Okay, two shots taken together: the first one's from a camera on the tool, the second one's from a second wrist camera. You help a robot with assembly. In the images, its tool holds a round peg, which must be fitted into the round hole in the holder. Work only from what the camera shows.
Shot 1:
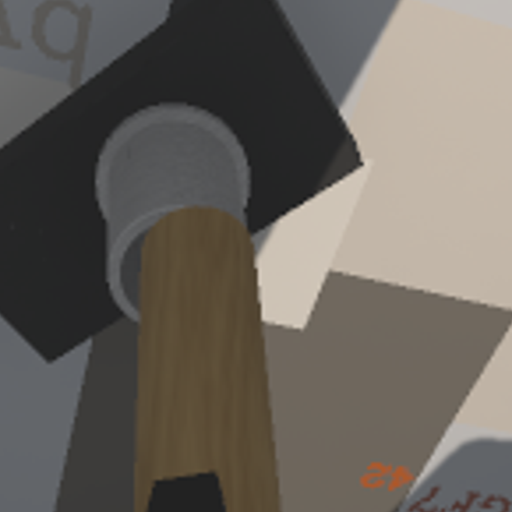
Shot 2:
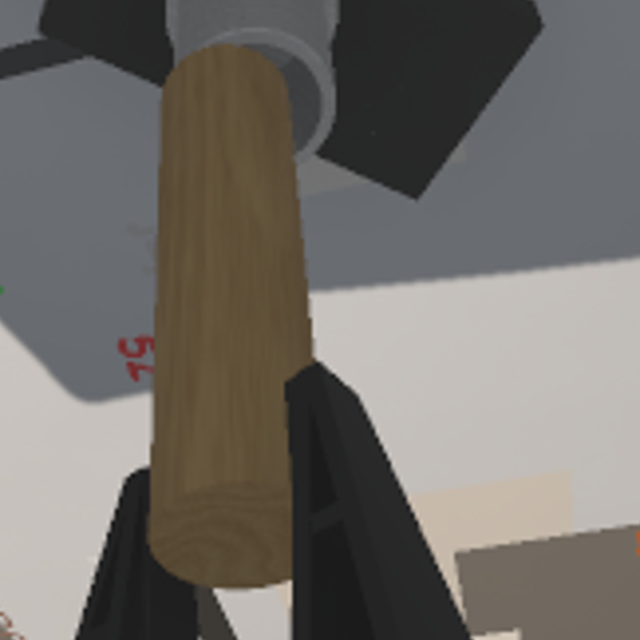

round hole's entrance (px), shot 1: (180, 275)
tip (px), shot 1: (198, 259)
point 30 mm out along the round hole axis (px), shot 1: (190, 394)
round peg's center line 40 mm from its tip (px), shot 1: (204, 427)
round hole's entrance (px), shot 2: (253, 108)
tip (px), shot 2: (225, 104)
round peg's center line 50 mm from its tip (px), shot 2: (234, 353)
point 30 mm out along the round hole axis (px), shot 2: (257, 238)
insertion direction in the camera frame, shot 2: [0.00, -0.77, 0.64]
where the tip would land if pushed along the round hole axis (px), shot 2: (225, 102)
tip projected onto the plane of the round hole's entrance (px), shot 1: (198, 257)
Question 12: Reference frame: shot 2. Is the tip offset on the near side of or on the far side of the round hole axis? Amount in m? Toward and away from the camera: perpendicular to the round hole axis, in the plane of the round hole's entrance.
near side, 0.001 m
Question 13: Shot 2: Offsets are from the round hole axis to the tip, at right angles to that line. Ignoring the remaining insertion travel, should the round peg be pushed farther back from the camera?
Yes.
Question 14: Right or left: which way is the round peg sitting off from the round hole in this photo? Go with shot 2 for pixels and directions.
left
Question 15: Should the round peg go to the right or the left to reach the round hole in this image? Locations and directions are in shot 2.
The right
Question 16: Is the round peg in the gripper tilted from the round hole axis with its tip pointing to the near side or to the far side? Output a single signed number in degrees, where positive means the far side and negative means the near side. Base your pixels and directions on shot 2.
-2
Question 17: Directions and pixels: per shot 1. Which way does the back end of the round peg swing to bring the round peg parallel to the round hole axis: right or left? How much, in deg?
right, 2 deg
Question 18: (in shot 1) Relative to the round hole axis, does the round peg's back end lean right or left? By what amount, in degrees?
left, 2 deg
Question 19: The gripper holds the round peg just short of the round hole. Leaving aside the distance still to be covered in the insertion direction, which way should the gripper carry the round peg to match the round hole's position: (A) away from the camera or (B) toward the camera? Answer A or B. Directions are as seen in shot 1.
A
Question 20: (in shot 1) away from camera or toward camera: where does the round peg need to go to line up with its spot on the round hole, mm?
away from camera, 3 mm
